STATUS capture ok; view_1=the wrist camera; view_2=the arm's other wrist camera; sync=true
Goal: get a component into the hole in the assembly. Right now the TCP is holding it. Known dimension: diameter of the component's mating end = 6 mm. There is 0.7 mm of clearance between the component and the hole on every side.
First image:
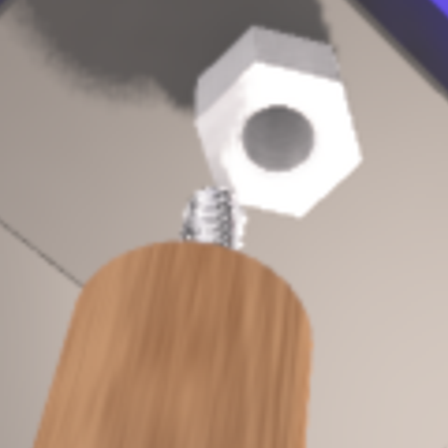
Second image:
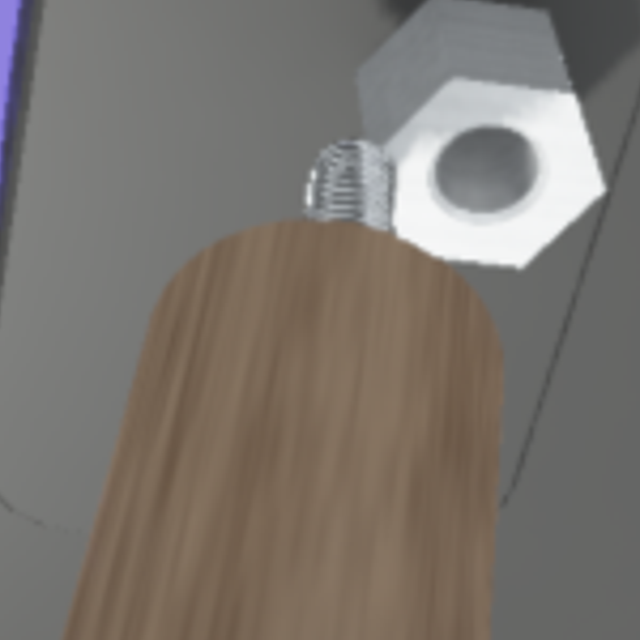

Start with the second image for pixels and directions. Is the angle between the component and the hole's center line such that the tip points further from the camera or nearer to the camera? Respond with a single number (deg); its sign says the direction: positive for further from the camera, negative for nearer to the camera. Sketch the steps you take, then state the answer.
If it were straight, the component would be seen about 35° from end-on
It's seen about 34° from end-on
Its rear end leans 35 - 34 = 1° nearer to the camera, so its tip points further from the camera
So: 1

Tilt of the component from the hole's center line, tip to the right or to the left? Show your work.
Tip at (356, 173)
30 mm back along its center line: (308, 469)
If it were straight, that would be at (399, 469)
The difference has a component of 89.3 px to the left
At about 17.73 px/mm, that's 89.3 / 17.73 = 5.0 mm
Its rear end leans asin(5.0 / 30) = 10° that way, so its tip points to the right
So: Right

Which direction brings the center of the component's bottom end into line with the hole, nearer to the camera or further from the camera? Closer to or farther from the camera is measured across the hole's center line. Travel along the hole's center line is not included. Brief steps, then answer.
The second image: tip at (356, 173), hole at (488, 175)
The first image: tip at (215, 210), hole at (278, 141)
Let g be the gap along the axis, d the offset away from the second image's camera, and s the offset to the right in the second image
s ≈ -8.9 mm
In the second image it looks -2.2 mm out along the axis: 0.58 g + 0.82 d + 0.04 s = -2.2
In the first image it looks -6.9 mm across the axis (right is positive): 0.89 d + 0.46 s = -6.9
Solving: g = 1.3 mm, d = -3.2 mm
So: Further

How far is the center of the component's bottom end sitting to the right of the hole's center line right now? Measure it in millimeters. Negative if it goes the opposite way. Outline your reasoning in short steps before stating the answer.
Tip at (356, 173), hole at (488, 175)
Gap along the axis ≈ 1.3 mm
Pushed straight in, it lands at (355, 162)
Its miss has a component of 128.6 px to the left
Scale that way ≈ 14.44 px/mm
Offset = 128.6 / 14.44 = 8.9 mm
So: -8.9

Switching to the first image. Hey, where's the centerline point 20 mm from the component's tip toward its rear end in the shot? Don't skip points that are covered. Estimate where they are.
(193, 334)

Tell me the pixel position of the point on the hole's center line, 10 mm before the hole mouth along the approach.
(282, 183)

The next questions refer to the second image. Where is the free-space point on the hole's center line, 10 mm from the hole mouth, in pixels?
(508, 260)

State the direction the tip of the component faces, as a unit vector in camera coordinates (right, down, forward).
[0.01, -0.57, 0.83]

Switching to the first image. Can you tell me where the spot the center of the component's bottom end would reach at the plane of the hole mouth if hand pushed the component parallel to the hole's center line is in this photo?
(215, 204)

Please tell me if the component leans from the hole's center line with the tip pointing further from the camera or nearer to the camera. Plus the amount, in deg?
Nearer, 8°

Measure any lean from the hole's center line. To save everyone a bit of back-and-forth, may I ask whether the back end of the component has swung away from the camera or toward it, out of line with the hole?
Away

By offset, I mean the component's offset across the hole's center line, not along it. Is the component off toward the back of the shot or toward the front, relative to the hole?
Toward the back
